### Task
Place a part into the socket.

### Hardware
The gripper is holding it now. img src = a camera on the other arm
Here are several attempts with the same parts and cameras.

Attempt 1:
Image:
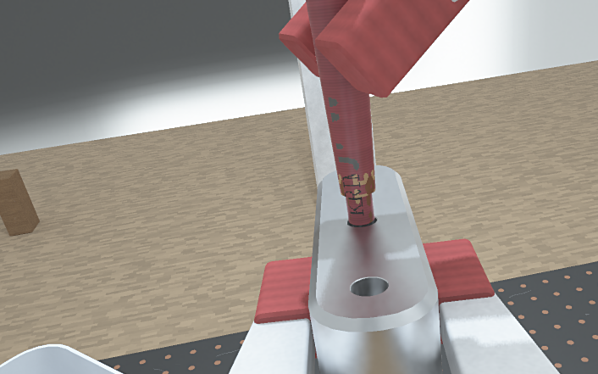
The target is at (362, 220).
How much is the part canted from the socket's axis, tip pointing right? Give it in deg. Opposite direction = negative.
0
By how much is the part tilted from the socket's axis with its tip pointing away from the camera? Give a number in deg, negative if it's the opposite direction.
0
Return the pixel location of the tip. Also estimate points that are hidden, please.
(361, 220)
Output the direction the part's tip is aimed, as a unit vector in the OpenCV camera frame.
[0.12, 0.89, 0.43]
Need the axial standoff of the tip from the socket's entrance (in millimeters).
0.2

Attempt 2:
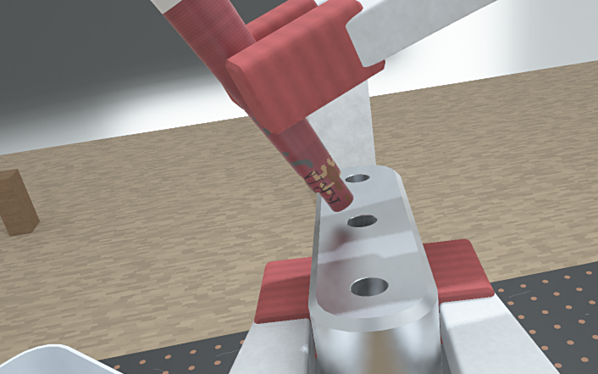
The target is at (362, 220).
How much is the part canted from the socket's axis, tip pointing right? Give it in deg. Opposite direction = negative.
26
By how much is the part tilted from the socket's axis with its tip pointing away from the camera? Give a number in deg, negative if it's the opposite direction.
8
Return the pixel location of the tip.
(343, 203)
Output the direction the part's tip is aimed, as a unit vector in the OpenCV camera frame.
[0.53, 0.68, 0.50]
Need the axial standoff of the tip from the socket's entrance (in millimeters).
2.4

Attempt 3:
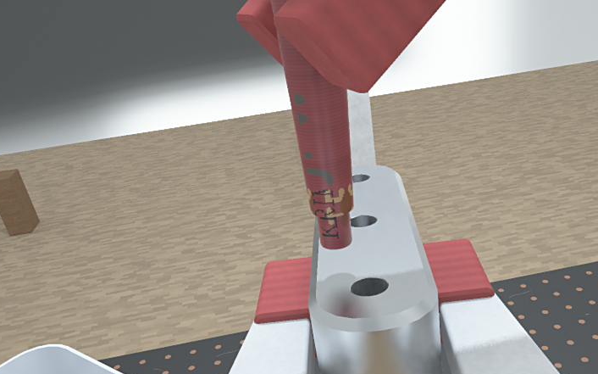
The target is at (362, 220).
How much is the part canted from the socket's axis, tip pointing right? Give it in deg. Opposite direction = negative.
-1
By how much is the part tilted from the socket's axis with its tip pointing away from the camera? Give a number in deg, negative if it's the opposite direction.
2
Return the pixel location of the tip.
(336, 242)
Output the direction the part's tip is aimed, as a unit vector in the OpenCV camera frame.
[0.09, 0.88, 0.47]
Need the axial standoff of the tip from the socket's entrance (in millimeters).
4.2

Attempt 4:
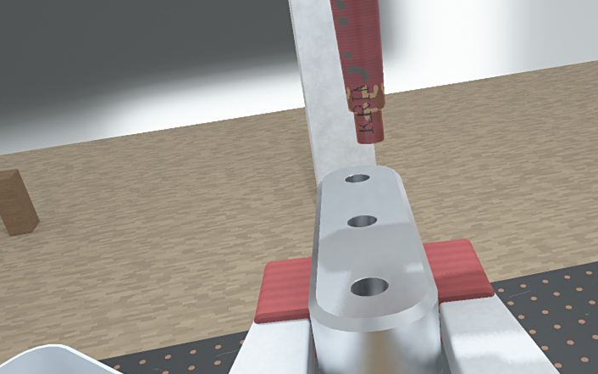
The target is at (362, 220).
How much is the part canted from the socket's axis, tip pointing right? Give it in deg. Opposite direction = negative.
1
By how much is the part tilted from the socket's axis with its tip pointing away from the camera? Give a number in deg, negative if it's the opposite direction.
-2
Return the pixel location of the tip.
(370, 140)
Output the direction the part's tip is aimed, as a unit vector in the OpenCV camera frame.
[0.13, 0.91, 0.41]
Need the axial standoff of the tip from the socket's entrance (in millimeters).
12.0

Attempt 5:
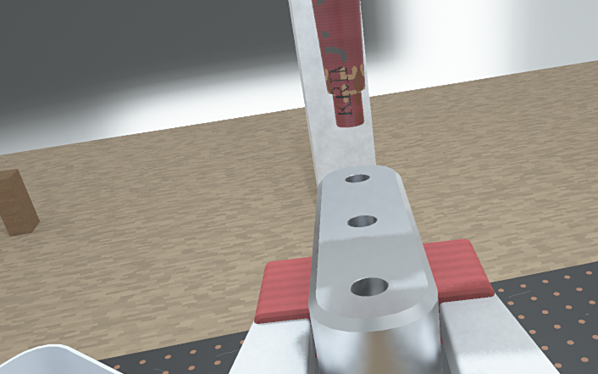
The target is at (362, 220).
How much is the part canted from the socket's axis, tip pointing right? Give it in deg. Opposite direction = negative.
0
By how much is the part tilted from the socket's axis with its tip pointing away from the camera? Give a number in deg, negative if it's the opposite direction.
0
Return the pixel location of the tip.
(350, 124)
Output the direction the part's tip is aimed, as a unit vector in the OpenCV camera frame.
[0.11, 0.89, 0.43]
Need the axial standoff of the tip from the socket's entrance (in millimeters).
15.2

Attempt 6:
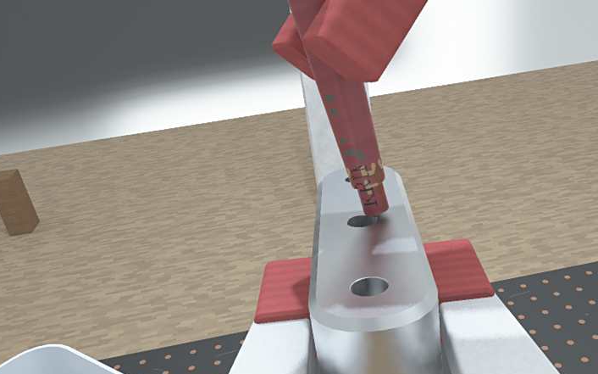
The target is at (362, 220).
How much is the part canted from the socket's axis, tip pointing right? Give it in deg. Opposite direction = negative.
9
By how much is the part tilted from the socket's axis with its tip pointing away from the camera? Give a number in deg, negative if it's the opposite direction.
-2
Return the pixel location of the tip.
(376, 210)
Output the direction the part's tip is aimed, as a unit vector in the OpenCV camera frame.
[0.27, 0.88, 0.39]
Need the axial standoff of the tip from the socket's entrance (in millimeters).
0.7

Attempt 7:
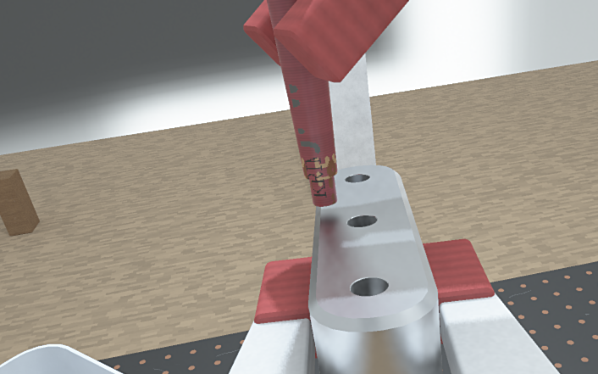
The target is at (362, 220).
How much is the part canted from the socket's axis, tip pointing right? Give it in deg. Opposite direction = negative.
1
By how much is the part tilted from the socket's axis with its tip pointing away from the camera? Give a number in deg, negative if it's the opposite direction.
0
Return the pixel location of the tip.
(325, 202)
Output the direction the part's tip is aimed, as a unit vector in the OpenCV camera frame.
[0.12, 0.90, 0.43]
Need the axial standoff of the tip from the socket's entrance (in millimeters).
1.6
